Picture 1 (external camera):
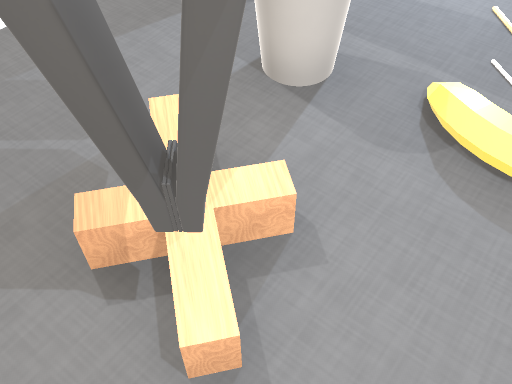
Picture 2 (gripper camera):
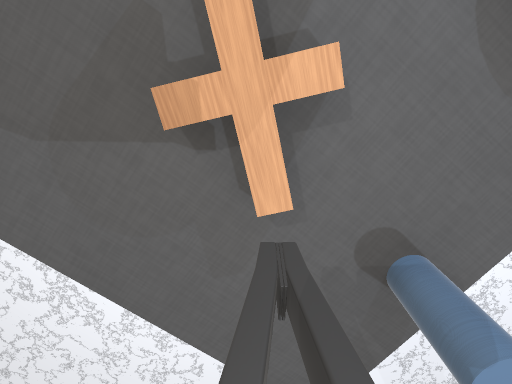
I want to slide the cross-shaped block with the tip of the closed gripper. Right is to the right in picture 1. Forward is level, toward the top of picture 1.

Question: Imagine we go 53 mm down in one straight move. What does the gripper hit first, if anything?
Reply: Nothing
